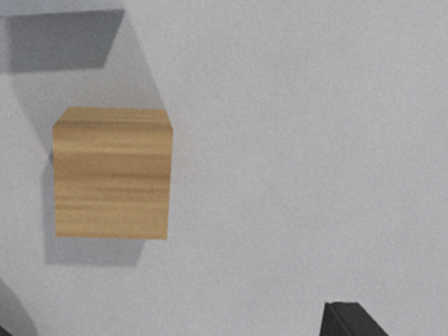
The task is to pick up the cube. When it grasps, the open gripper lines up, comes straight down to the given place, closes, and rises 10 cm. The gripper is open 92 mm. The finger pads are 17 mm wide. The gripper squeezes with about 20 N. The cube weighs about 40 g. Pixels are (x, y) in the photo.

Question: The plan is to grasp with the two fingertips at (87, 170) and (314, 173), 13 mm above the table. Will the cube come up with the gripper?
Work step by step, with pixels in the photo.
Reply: Way in: a finger hits the cube at (78, 215).
Answer: No
